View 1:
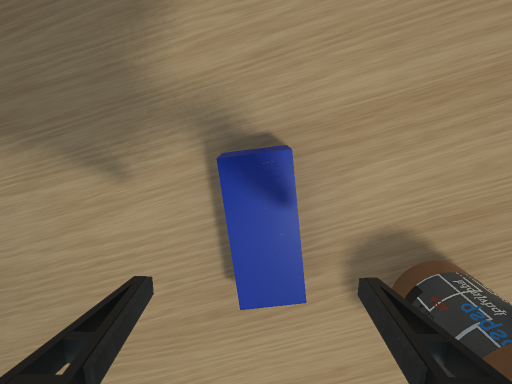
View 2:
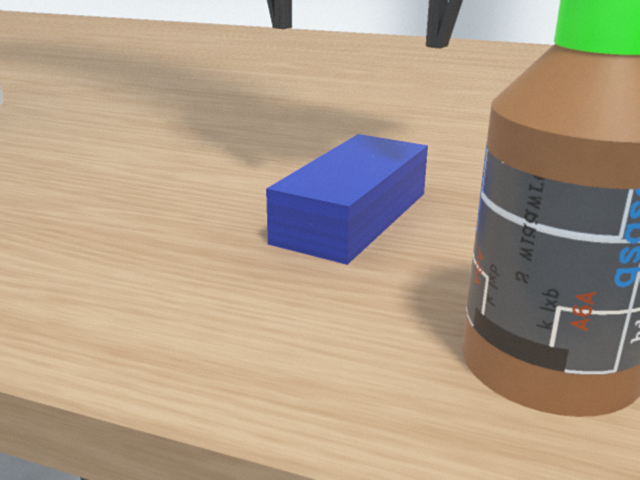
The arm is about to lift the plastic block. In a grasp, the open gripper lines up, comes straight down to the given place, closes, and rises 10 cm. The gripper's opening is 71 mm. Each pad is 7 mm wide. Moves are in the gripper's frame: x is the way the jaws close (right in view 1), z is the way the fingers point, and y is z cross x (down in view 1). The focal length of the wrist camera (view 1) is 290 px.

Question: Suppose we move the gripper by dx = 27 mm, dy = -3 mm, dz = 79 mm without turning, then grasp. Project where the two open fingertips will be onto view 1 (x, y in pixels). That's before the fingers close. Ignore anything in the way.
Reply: (242, 209) and (358, 210)

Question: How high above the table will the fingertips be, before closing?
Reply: 2 mm

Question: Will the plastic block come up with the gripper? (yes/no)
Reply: no

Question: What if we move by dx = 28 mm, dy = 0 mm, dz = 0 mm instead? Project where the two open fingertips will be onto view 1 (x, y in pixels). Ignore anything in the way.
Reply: (234, 285) and (439, 287)

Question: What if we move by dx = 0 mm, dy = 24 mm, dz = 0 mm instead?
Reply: (158, 344) and (351, 345)

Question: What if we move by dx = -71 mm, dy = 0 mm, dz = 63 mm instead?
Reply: (64, 222) and (191, 223)
